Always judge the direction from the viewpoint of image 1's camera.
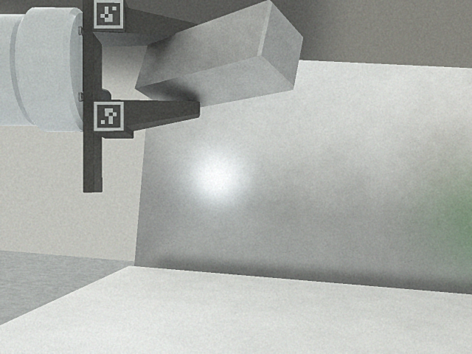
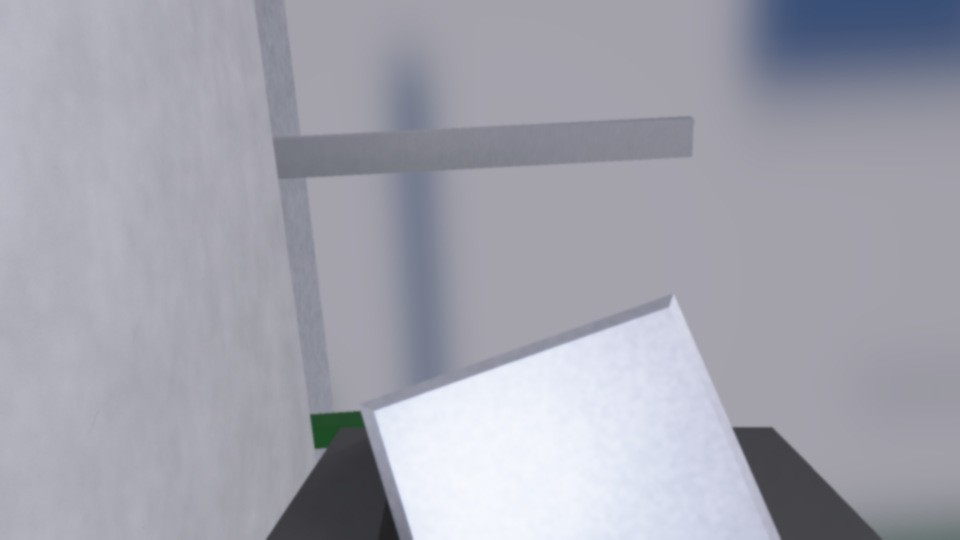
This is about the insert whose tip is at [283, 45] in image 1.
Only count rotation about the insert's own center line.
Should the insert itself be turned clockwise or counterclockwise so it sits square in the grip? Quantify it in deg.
19° counterclockwise

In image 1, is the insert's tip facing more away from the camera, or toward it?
toward

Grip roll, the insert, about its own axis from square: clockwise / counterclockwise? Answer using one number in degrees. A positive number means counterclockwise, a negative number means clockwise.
-19
